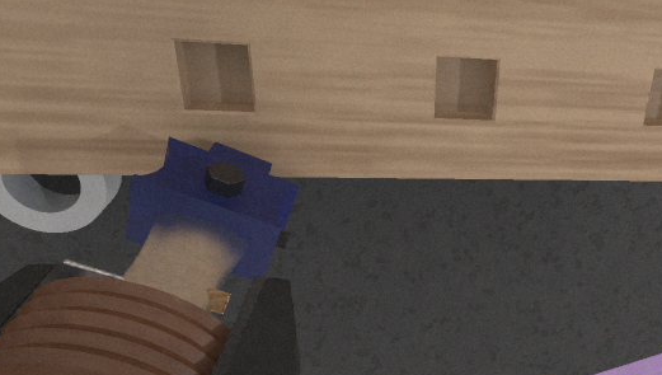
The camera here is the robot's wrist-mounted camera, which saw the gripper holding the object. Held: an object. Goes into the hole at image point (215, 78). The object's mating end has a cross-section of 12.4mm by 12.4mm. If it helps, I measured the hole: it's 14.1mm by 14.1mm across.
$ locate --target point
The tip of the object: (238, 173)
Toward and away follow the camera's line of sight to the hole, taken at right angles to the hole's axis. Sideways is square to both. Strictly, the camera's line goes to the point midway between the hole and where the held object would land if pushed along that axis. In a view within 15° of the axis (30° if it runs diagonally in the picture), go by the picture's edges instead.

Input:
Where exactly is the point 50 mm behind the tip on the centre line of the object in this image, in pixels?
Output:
(145, 329)
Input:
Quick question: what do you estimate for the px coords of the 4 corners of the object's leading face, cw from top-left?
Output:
(217, 142), (271, 163), (259, 203), (207, 184)
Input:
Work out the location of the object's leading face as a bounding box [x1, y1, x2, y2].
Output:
[207, 142, 271, 203]
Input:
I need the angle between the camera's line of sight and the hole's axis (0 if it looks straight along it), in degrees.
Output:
16.5 deg
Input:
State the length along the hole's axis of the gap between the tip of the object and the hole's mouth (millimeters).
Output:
2.0 mm
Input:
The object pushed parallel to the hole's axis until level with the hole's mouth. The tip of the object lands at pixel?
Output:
(240, 170)
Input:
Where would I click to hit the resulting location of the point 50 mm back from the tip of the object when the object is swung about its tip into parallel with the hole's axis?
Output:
(188, 285)
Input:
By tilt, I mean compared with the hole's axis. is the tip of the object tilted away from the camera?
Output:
no
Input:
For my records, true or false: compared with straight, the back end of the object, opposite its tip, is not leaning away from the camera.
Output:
False
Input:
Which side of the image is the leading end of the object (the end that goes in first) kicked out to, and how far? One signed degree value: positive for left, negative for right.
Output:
-2.0°
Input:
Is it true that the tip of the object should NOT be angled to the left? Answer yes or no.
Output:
no
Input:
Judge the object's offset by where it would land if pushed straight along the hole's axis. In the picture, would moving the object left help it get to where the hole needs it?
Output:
Yes
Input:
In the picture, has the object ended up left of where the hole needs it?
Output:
No
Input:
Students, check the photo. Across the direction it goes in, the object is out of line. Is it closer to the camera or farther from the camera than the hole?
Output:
Farther
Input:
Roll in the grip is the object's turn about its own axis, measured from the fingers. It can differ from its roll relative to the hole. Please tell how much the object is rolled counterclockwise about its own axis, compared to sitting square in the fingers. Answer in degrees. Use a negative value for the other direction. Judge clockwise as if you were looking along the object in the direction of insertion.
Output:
-20.5
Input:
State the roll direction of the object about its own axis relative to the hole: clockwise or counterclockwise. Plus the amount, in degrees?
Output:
clockwise, 20.5 deg
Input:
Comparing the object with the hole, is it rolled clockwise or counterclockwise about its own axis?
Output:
clockwise
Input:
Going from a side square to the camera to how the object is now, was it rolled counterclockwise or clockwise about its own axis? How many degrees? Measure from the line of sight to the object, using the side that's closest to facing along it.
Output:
counterclockwise, 11.4 deg
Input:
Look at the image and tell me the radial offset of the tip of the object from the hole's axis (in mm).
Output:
20.7 mm
